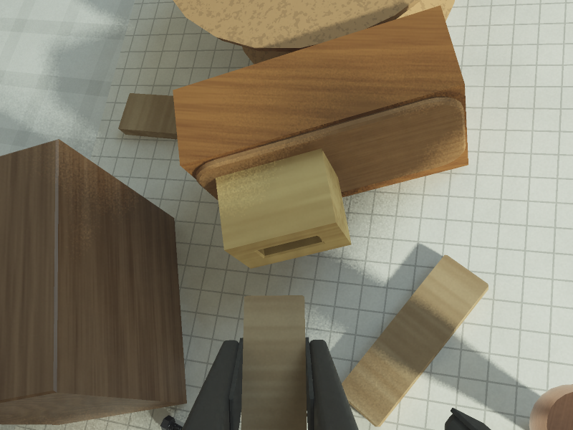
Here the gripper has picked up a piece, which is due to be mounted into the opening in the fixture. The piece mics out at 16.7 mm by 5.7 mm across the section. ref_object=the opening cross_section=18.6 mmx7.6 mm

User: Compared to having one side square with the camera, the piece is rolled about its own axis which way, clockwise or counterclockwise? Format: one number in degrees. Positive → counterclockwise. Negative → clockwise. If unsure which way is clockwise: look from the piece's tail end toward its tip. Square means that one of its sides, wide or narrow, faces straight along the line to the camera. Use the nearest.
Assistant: 1.4

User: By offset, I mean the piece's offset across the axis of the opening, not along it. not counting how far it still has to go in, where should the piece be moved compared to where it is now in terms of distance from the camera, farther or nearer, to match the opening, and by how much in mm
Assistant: farther, 5 mm

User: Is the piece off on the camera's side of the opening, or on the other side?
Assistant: the camera's side

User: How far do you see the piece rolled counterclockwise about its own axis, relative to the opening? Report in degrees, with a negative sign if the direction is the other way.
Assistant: -16.8

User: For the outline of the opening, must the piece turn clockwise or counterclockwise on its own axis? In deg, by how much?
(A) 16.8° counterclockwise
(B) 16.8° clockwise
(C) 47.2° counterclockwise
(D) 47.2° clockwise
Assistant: A

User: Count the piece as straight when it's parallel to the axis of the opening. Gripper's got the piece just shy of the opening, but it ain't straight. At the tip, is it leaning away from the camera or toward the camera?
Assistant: Away

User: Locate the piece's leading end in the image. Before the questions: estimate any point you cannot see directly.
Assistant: x=274, y=297

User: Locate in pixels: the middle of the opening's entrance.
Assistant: x=290, y=247

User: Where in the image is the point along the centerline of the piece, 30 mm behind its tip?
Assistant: x=274, y=408

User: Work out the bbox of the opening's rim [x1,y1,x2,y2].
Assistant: [256, 236, 322, 257]

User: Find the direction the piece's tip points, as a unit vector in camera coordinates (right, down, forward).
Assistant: [-0.01, -0.91, 0.42]

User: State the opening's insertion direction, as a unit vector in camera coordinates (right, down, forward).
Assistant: [-0.15, -0.92, 0.37]

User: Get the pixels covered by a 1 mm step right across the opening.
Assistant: 3.3

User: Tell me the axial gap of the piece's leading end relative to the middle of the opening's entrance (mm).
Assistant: 16 mm

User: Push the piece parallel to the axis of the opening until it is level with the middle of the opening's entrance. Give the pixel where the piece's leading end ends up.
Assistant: x=266, y=245

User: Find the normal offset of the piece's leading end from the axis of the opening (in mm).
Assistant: 8 mm
